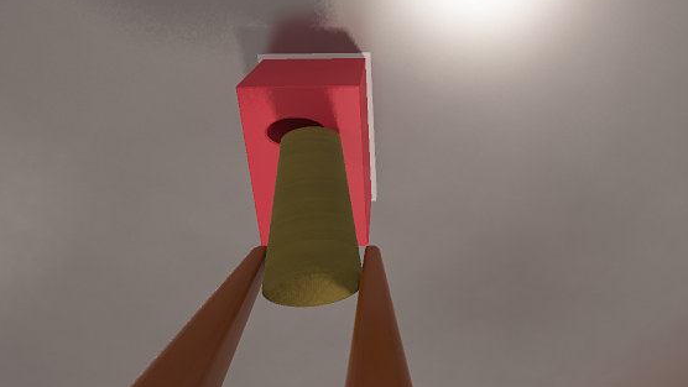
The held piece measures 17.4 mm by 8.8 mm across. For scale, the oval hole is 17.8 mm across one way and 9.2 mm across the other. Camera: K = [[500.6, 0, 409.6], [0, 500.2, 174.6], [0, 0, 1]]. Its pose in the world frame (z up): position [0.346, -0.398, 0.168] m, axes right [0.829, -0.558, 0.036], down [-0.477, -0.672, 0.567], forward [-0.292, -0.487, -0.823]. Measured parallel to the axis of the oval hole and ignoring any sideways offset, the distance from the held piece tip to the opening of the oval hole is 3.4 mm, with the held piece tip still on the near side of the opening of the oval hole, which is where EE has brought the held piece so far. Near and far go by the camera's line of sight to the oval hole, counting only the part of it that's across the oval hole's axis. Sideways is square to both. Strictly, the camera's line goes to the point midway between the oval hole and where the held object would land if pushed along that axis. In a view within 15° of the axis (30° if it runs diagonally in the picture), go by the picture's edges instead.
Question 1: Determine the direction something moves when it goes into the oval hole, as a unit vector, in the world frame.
[-0.08, -0.12, -0.99]
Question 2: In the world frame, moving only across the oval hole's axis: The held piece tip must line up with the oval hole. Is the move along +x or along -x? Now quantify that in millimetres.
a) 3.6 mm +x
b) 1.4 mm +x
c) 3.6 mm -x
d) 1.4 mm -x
c
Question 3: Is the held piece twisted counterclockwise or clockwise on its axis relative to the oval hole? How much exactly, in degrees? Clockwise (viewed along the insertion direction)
0°
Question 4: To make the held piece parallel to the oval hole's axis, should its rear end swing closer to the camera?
no
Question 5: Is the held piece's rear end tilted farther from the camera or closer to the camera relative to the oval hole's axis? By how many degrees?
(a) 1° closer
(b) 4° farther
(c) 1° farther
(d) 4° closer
d
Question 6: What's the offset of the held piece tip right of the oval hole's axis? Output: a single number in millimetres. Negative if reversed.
4.7
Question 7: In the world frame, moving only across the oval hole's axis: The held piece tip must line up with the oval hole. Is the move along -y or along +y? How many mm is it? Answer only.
+y, 3.3 mm
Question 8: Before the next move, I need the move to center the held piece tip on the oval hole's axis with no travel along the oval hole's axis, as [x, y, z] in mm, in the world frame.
[-3.6, 3.3, -0.1]
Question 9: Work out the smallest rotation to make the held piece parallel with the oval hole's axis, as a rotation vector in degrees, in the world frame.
[-5, -7, 1]
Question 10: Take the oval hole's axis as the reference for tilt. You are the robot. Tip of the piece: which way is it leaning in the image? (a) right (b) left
b
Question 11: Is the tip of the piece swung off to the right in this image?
No.
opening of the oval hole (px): (296, 133)
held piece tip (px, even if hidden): (311, 139)
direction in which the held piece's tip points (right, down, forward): [-0.18, -0.43, 0.88]
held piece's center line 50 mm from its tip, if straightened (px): (276, 230)
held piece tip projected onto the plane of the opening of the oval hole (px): (312, 135)
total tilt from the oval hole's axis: 8°
